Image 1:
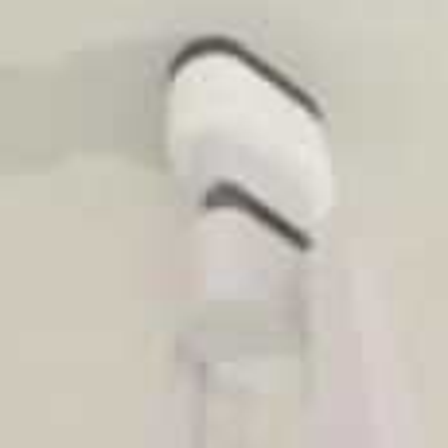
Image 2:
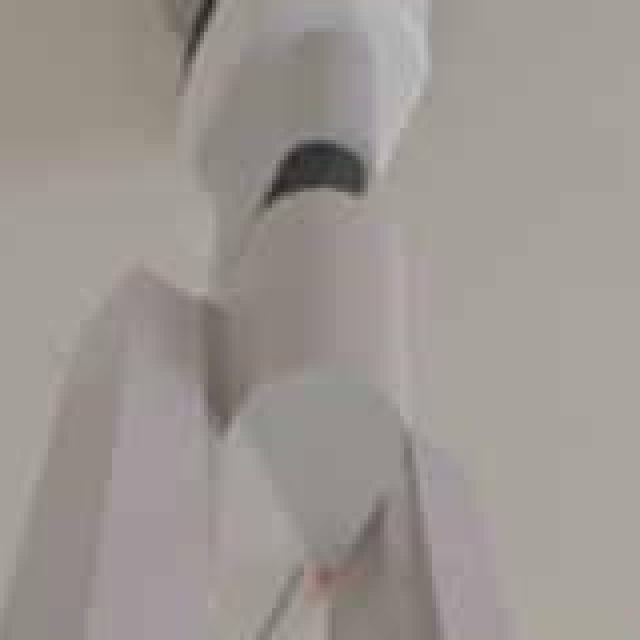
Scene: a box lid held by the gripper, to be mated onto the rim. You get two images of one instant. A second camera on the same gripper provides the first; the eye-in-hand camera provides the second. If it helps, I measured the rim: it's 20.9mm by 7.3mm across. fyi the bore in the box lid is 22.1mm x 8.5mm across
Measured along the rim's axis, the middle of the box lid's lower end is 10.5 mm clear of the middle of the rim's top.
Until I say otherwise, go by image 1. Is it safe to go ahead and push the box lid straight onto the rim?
Yes. It's lined up and straight, so guide it straight on.

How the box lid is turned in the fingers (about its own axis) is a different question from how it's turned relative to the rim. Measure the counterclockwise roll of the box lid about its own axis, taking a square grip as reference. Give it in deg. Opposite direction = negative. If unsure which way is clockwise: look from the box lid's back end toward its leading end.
14
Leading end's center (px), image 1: (263, 267)
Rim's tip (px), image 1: (258, 225)
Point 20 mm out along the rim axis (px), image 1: (267, 309)
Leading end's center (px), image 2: (286, 327)
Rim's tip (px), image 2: (290, 242)
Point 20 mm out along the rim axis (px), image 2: (281, 411)
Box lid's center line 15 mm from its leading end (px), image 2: (279, 464)
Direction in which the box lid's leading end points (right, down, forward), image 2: [0.04, -0.59, 0.81]
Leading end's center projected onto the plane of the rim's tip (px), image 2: (290, 243)
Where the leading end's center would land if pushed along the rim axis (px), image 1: (258, 225)
